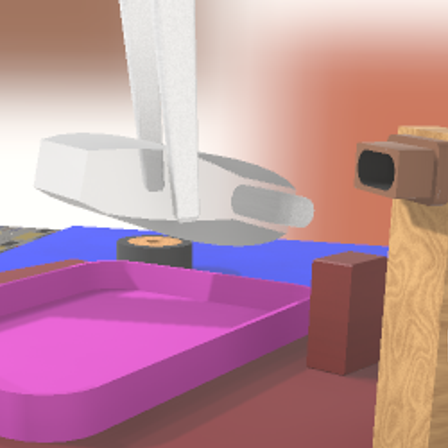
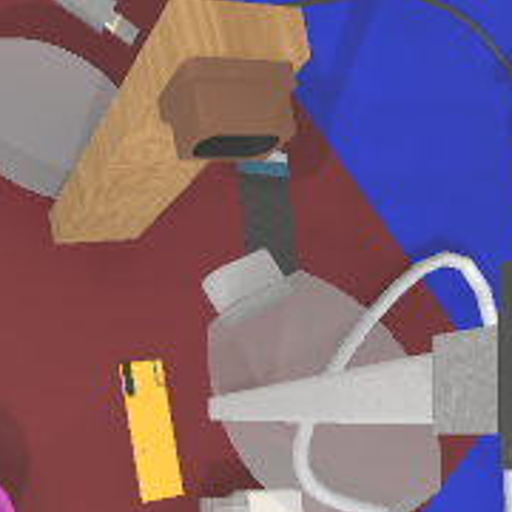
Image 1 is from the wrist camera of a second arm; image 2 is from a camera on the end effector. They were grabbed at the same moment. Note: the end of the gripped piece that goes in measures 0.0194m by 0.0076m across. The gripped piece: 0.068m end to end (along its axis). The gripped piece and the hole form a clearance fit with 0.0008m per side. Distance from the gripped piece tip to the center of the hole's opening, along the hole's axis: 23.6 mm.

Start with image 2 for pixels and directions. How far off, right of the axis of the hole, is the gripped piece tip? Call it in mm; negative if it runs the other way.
-5

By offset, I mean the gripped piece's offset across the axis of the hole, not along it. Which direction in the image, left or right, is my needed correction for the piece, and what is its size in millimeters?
Right, 5 mm

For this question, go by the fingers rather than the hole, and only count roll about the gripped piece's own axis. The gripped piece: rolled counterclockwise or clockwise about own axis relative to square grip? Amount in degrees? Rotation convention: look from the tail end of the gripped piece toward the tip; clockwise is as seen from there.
counterclockwise, 4°

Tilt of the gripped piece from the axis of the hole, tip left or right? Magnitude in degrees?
left, 20°

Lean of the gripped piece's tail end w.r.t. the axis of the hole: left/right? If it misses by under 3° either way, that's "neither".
right

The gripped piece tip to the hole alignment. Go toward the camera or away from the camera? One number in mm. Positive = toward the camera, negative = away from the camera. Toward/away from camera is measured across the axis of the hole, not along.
8

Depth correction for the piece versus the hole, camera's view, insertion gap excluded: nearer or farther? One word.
nearer
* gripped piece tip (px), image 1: (290, 209)
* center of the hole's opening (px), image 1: (375, 169)
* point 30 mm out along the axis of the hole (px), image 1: (268, 172)
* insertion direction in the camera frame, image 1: [0.96, -0.09, 0.27]
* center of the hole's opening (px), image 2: (236, 146)
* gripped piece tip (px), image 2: (233, 266)
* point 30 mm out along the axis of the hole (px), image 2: (261, 279)
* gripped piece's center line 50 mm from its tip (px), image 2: (348, 448)
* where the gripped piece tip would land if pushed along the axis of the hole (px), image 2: (215, 168)
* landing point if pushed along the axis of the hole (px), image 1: (373, 206)

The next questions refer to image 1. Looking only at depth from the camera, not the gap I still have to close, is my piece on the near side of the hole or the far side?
It's on the far side.
